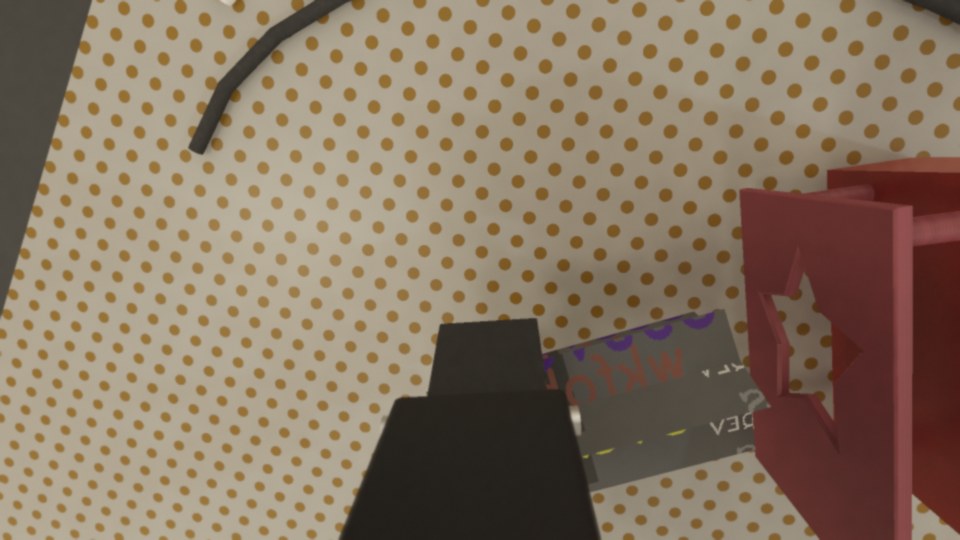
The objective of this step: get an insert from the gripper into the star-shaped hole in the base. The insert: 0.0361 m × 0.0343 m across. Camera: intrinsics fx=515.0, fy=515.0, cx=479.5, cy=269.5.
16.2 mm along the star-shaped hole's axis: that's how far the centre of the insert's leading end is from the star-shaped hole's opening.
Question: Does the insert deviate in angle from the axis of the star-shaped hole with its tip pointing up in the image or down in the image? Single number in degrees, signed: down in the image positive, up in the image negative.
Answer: -9.1

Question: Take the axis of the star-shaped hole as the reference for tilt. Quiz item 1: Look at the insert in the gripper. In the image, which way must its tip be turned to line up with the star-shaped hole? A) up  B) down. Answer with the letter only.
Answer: B

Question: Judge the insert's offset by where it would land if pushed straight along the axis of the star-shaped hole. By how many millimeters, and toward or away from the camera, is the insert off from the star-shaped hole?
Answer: 3 mm away from the camera.

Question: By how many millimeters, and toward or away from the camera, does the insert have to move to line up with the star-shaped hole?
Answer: 3 mm toward the camera.

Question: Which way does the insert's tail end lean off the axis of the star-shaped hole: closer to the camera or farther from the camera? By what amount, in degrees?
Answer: closer, 0.8°

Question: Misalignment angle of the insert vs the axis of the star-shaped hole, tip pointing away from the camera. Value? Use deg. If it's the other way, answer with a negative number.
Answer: +0.8

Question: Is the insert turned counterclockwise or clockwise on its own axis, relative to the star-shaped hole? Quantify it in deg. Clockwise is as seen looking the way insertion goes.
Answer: clockwise, 18.5°

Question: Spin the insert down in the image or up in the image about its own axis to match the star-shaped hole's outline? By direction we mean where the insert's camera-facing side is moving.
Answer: up

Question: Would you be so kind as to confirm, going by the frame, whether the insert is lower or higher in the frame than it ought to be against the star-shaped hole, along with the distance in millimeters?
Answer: Lower, 4 mm

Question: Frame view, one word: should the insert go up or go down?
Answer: up
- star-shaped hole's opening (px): (801, 346)
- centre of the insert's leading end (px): (728, 371)
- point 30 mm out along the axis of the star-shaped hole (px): (669, 360)
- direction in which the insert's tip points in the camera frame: [0.96, -0.28, -0.07]
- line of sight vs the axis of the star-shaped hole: 66.4°
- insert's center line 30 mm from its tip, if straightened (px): (603, 384)
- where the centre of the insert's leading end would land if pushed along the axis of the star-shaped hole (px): (799, 363)
